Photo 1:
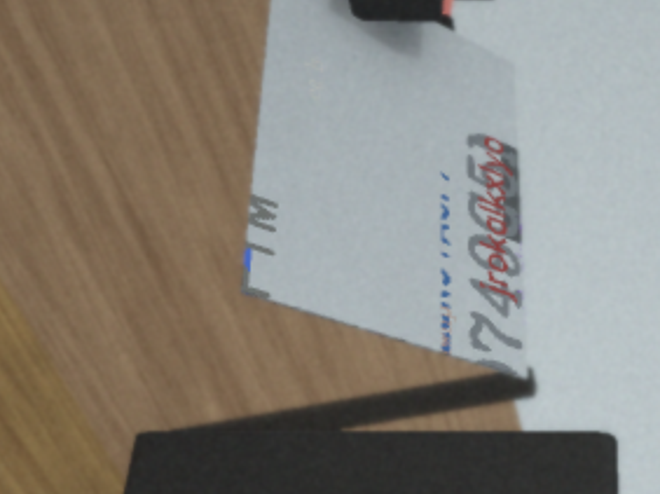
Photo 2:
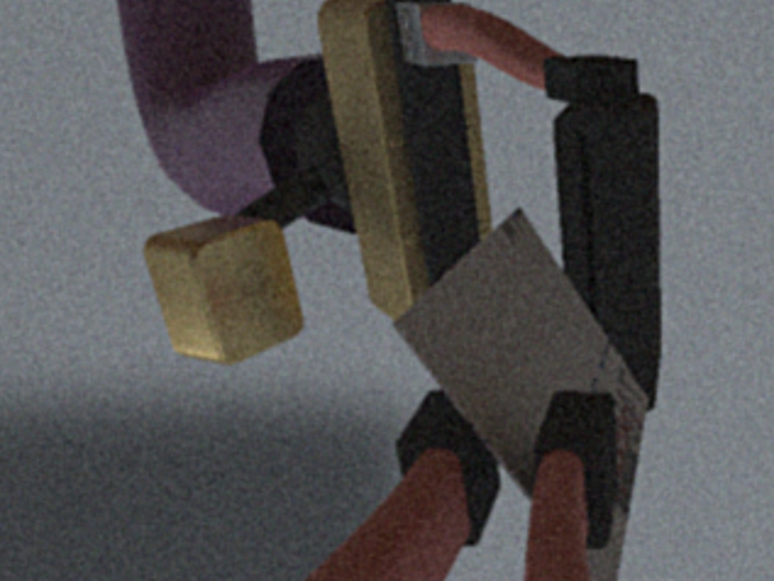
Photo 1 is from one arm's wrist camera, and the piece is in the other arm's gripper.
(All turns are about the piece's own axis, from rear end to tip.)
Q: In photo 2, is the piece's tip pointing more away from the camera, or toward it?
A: Away
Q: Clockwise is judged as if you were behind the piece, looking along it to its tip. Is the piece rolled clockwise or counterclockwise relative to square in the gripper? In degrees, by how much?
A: 31° counterclockwise
